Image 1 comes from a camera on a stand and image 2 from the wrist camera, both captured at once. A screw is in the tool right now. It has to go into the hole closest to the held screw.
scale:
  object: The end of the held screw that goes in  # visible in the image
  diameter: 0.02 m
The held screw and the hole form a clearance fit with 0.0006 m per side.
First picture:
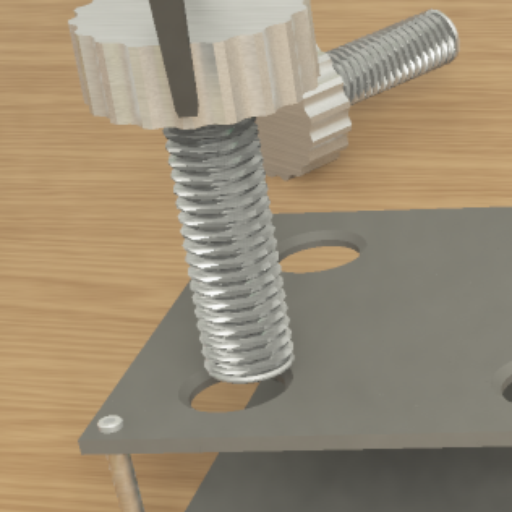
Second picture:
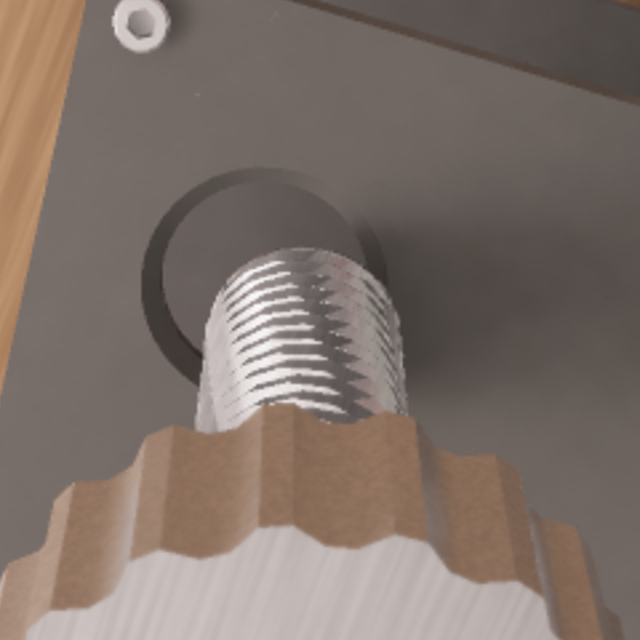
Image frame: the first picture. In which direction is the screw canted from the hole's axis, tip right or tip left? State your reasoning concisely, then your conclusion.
Tip at [250, 365]
50 mm back along its center line: [215, 154]
If it were straight, that would be at [205, 155]
The difference has a component of 9.4 px right
At about 4.86 px/mm, that's 9.4 / 4.86 = 1.9 mm
Its back end leans asin(1.9 / 50) = 2° that way, so its tip points left
So: Left

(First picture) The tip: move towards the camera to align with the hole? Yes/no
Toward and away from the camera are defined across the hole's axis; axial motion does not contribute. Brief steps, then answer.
The first picture: tip at [250, 365], hole at [235, 384]
The second picture: tip at [302, 334], hole at [264, 290]
Let g be the gap along the axis, d the offset away from the first picture's camera, and s the offset to the right in the first picture
s ≈ 4.1 mm
In the first picture it looks 3.6 mm out along the axis: 0.9 g + 0.44 d = 3.6
In the second picture it looks 4.0 mm across the axis (right is positive): 0.99 d + 0.14 s = 4.0
Solving: g = 2.3 mm, d = 3.5 mm
So: Yes
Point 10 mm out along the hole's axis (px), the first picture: [226, 344]
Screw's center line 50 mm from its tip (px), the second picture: [303, 591]
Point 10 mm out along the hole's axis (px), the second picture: [263, 327]
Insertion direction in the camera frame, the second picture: [0.00, -0.56, 0.83]
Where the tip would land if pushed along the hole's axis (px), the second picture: [302, 325]
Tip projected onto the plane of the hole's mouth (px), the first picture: [252, 374]

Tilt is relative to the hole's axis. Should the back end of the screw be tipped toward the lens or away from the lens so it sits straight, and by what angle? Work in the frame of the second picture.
Toward the lens, 2°
